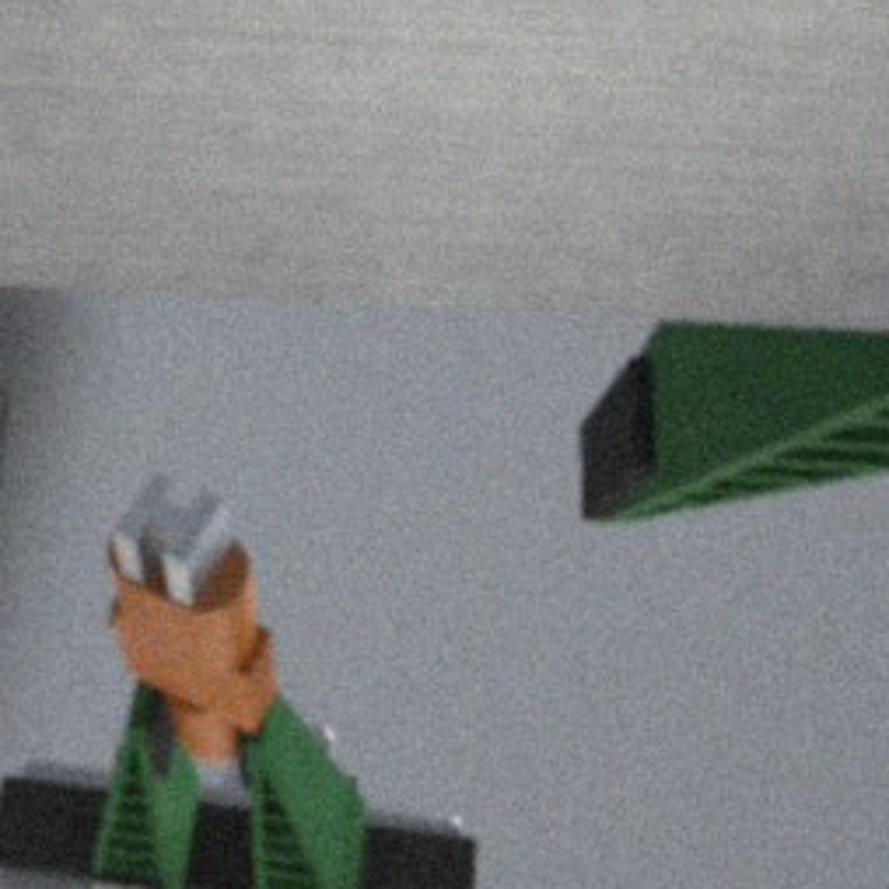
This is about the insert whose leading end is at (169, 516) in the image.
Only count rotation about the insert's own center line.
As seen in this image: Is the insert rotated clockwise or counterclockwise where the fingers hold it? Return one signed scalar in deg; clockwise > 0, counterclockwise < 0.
19
